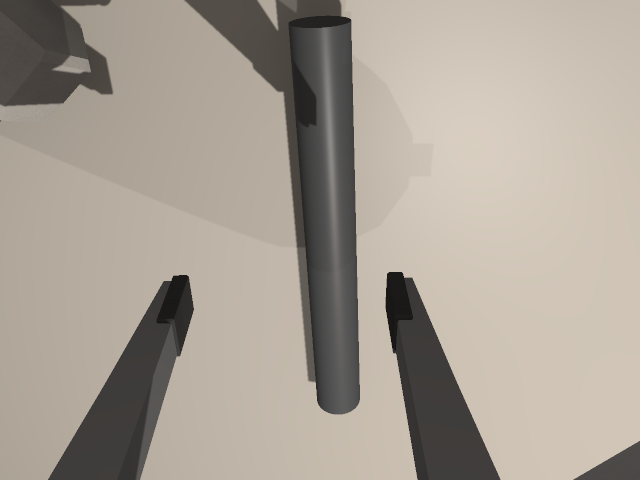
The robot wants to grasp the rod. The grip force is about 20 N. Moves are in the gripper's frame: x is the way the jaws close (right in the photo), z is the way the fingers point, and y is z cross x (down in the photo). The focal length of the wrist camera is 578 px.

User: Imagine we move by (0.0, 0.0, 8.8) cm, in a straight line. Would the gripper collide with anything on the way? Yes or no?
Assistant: No

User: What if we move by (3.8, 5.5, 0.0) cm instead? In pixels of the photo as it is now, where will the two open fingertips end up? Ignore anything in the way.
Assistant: (315, 413) and (483, 411)

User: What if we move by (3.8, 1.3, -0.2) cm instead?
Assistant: (313, 326) and (501, 323)

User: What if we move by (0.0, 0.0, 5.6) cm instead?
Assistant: (217, 209) and (371, 207)

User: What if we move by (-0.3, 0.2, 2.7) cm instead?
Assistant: (199, 251) and (370, 248)

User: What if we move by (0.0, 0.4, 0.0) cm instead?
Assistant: (193, 301) and (385, 298)

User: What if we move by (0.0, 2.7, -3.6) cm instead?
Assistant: (180, 444) and (394, 441)

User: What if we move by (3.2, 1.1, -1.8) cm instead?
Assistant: (293, 358) and (499, 355)

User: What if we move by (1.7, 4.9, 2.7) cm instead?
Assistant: (263, 352) and (417, 350)
